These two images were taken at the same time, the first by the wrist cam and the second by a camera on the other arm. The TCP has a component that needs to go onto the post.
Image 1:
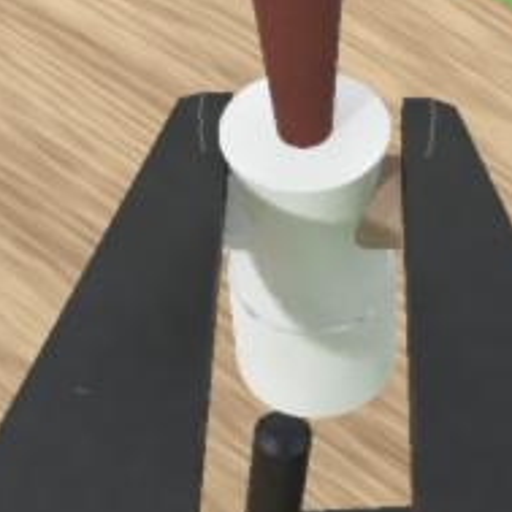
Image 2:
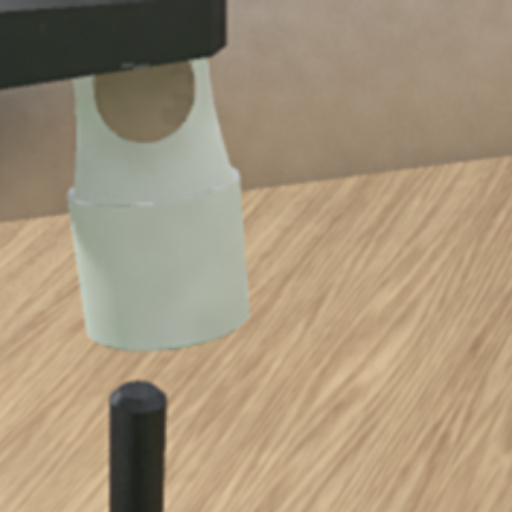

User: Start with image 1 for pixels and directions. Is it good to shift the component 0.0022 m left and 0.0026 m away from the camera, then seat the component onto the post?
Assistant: No. That move goes the wrong way. Tilt the component's back end 7° right and 8° away from the camera, pivoting on its leading end. Shift the component 0.0022 m left and 0.0026 m towards the camera. Then slide it straight on.
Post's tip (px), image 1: (284, 426)
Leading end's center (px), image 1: (317, 352)
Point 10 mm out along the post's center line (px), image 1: (293, 355)
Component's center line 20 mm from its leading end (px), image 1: (309, 213)
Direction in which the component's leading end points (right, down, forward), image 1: [0.03, 0.72, 0.70]
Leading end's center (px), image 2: (168, 323)
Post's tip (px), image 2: (138, 389)
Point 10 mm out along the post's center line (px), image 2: (140, 294)
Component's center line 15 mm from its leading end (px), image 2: (149, 156)
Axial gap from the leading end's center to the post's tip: 0.0081 m
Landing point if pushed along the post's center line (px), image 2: (165, 400)
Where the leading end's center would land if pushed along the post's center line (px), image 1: (308, 409)
